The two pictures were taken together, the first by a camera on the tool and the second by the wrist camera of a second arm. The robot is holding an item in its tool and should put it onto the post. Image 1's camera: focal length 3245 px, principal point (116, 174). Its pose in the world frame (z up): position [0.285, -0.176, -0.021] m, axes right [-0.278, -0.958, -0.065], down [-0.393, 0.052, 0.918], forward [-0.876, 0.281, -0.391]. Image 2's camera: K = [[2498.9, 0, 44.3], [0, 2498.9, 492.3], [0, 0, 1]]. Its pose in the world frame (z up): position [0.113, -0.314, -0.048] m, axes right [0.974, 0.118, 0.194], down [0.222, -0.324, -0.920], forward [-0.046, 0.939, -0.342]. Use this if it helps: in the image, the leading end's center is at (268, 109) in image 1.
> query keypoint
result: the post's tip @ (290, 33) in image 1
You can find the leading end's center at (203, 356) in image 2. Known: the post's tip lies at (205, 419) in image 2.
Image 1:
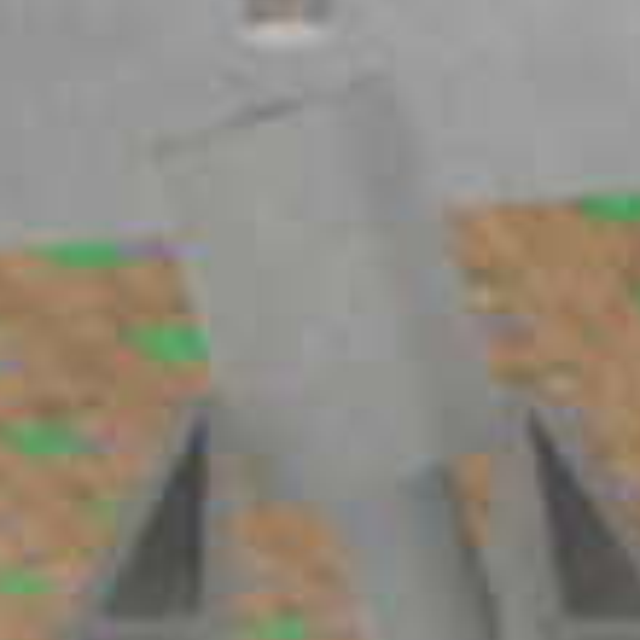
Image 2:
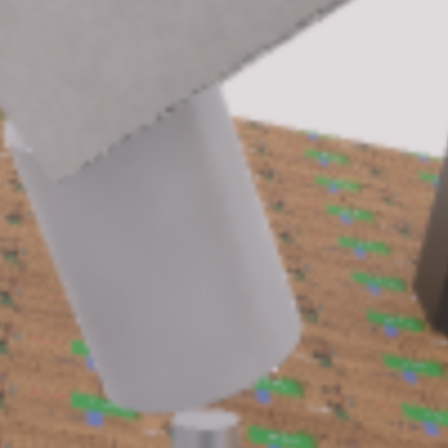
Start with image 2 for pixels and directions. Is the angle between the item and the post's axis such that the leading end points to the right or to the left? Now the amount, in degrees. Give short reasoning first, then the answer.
Leading end at (203, 356)
10 mm back along its center line: (161, 244)
If it were straight, that would be at (204, 228)
The difference has a component of 42.1 px to the left
At about 13.4 px/mm, that's 42.1 / 13.4 = 3.1 mm
Its back end leans asin(3.1 / 10) = 18° that way, so its leading end points to the right
Answer: Right, 18°
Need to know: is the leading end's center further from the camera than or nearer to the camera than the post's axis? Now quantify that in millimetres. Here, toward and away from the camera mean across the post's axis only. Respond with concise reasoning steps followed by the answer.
Image 2: leading end at (203, 356), post at (205, 419)
Image 1: leading end at (268, 109), post at (290, 33)
Let g be the gap along the axis, d the offset away from image 2's camera, and s the offset to the right in image 2
s ≈ -0.2 mm
In image 2 it looks 4.7 mm out along the axis: 0.95 g + 0.3 d = 4.7
In image 1 it looks -1.3 mm across the axis (right is positive): -0.96 d - 0.29 s = -1.3
Solving: g = 4.5 mm, d = 1.4 mm
Answer: Further, 1.4 mm
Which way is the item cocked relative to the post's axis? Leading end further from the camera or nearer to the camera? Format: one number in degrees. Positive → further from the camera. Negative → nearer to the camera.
13
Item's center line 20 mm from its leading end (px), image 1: (368, 425)
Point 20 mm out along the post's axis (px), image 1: (291, 363)
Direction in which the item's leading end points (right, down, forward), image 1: [-0.30, -0.95, -0.03]
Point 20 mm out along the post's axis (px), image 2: (208, 160)
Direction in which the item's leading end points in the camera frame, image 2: [0.34, 0.81, 0.48]
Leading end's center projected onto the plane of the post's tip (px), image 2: (202, 413)
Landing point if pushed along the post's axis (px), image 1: (268, 36)
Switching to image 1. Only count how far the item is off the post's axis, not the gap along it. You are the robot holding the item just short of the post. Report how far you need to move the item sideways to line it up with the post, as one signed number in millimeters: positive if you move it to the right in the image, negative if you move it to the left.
+1.3 mm
